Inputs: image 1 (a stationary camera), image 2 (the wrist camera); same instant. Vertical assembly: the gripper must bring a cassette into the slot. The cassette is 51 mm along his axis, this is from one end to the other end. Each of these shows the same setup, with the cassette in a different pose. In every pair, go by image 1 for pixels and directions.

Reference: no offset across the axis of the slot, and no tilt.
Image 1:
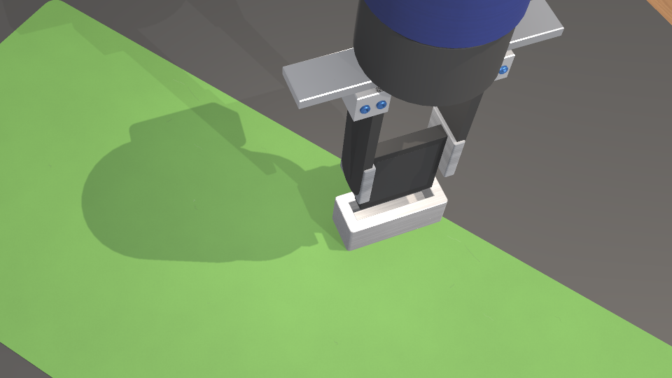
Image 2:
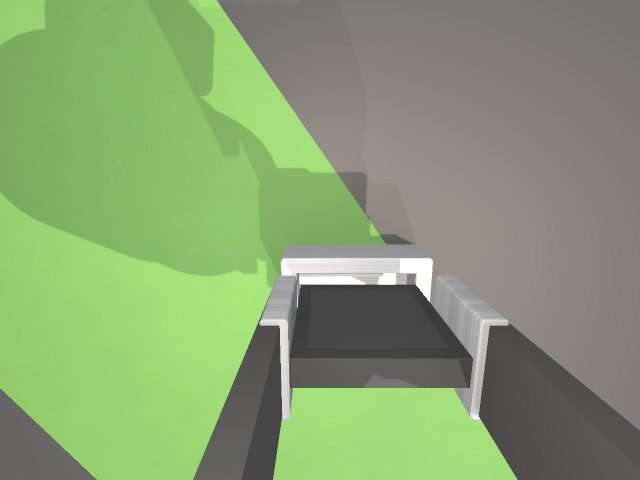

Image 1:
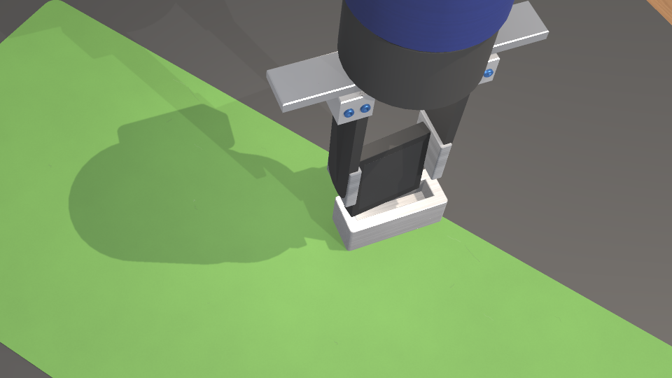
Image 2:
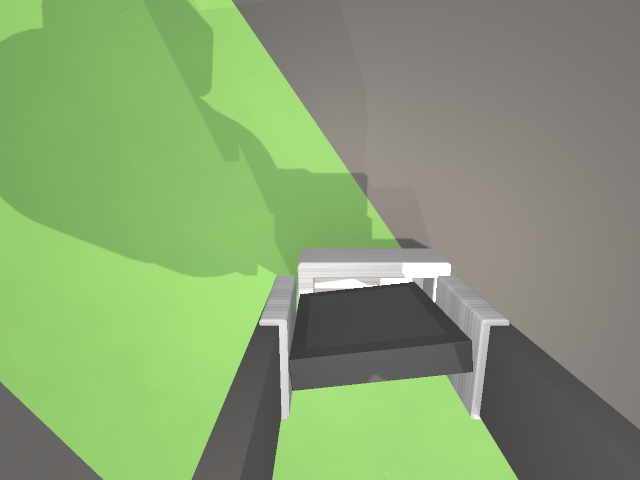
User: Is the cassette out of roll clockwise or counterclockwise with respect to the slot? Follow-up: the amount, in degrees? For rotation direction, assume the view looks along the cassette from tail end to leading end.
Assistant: counterclockwise, 6°
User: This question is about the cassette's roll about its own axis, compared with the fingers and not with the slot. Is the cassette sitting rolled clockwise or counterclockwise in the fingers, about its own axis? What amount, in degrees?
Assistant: counterclockwise, 6°
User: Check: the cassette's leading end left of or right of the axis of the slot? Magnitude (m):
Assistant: left, 0.0056 m
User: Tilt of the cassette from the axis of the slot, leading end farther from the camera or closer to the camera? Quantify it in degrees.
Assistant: closer, 3°
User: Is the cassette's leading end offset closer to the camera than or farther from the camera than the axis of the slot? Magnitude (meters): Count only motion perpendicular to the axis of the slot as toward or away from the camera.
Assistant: closer, 0.0040 m
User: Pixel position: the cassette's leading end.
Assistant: (382, 197)
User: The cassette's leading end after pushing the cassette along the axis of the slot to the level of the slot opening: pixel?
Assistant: (380, 202)
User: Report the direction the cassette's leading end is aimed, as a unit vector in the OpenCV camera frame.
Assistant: [-0.06, 0.57, 0.82]

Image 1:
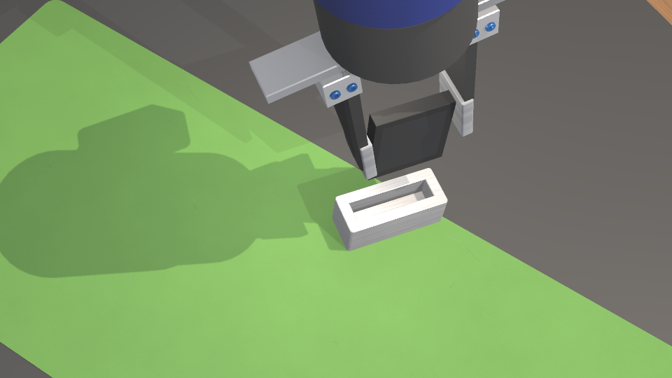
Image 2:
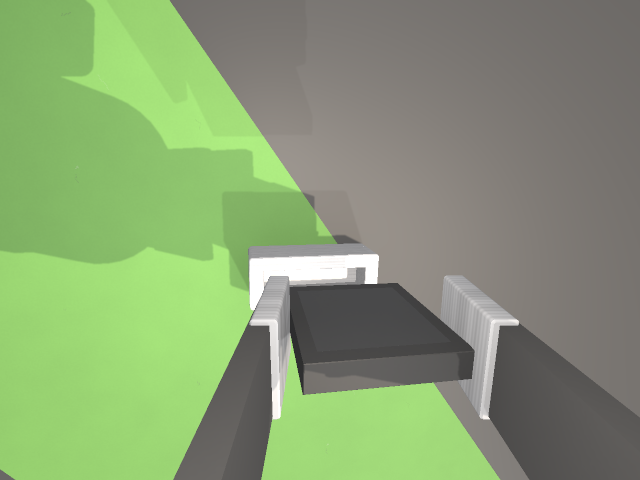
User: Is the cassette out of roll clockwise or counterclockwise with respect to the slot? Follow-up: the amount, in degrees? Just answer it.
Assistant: 0°
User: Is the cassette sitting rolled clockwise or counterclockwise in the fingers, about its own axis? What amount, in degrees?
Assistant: clockwise, 2°
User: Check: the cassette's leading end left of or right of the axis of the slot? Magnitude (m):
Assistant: right, 0.0006 m
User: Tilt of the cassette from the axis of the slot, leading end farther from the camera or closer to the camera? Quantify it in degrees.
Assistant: farther, 1°
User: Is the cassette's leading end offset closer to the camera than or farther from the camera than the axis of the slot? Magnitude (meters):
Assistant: farther, 0.0063 m
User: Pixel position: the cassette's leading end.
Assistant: (402, 162)
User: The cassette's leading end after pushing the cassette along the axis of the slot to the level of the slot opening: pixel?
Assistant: (395, 190)
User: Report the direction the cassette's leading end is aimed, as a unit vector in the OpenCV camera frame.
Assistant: [-0.05, 0.51, 0.86]

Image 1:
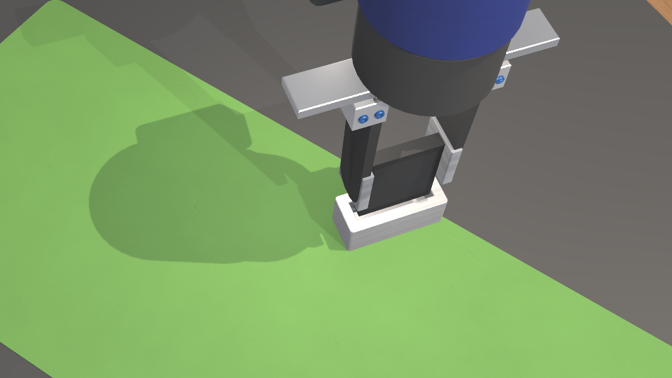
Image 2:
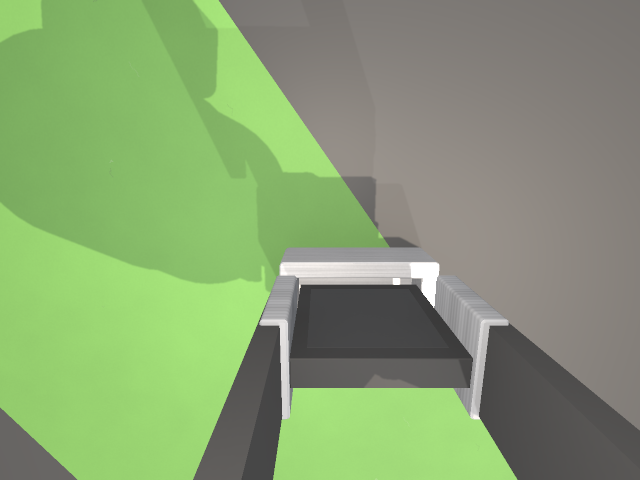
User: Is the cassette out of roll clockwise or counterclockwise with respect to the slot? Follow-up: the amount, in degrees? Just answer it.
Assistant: 0°
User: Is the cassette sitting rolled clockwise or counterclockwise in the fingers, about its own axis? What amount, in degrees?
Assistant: 0°
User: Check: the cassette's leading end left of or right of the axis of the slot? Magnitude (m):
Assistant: 0.0000 m
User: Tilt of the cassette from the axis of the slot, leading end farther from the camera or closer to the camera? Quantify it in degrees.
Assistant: 0°
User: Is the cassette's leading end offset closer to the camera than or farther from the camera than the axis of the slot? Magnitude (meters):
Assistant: closer, 0.0005 m
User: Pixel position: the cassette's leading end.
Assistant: (391, 199)
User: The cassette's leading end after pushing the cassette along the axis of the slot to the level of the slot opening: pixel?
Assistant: (391, 199)
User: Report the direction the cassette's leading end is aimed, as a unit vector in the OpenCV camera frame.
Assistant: [-0.08, 0.52, 0.85]

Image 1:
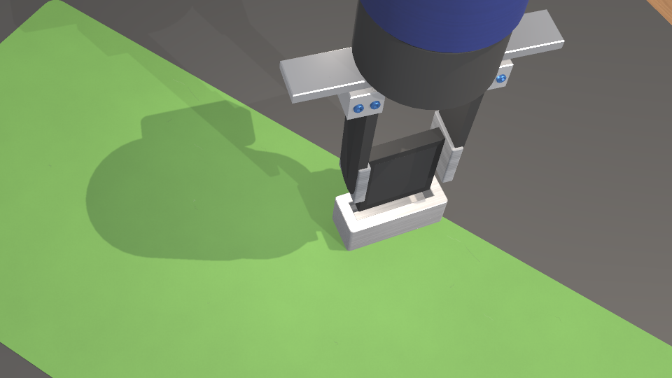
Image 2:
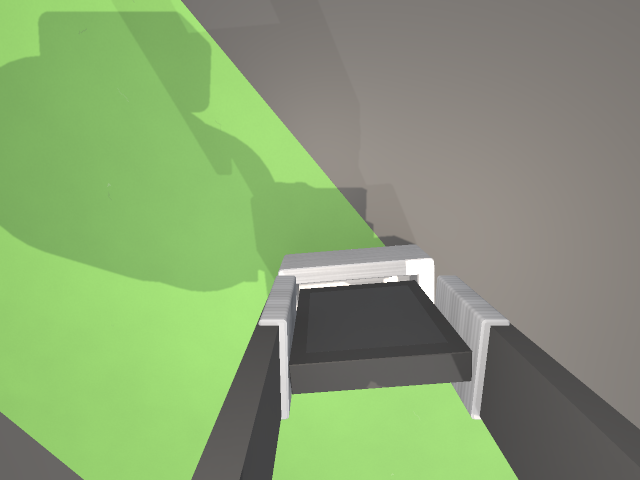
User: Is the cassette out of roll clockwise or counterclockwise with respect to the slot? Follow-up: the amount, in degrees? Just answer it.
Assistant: 0°
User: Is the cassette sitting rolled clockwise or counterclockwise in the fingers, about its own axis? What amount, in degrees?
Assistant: counterclockwise, 5°
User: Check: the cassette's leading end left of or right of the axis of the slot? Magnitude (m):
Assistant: left, 0.0007 m
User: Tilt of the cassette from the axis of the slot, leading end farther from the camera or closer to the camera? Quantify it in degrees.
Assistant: 0°
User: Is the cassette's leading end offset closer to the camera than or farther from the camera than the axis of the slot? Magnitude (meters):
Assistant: farther, 0.0008 m
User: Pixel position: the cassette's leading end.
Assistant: (391, 194)
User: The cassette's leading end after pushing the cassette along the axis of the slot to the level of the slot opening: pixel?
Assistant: (391, 197)
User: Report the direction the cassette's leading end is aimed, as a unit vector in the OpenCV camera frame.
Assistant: [-0.08, 0.52, 0.85]
